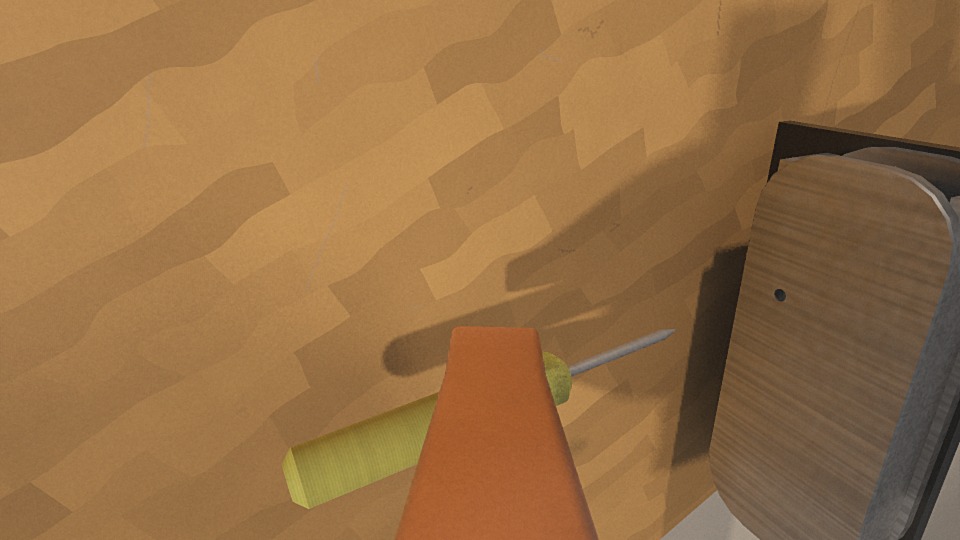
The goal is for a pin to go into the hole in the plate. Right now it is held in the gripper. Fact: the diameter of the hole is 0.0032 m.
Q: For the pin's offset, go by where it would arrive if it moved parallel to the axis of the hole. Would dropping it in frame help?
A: No
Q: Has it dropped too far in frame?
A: Yes
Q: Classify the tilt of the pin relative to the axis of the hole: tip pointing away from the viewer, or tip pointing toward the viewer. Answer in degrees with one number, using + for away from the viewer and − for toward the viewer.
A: -4
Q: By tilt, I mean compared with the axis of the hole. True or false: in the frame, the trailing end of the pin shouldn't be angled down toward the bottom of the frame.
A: True
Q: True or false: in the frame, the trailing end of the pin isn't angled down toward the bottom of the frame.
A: False
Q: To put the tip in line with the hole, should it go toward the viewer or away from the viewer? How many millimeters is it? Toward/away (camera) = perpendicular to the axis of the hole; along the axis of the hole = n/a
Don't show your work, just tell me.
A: Away, 2.1 mm
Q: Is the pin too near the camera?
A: Yes
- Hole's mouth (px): [780, 295]
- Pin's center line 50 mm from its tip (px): [460, 414]
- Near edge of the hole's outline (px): [785, 293]
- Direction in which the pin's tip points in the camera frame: [0.89, -0.27, 0.36]
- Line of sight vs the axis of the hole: 40°
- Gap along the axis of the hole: 35.3 mm
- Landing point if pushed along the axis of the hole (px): [788, 297]
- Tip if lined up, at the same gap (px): [667, 327]
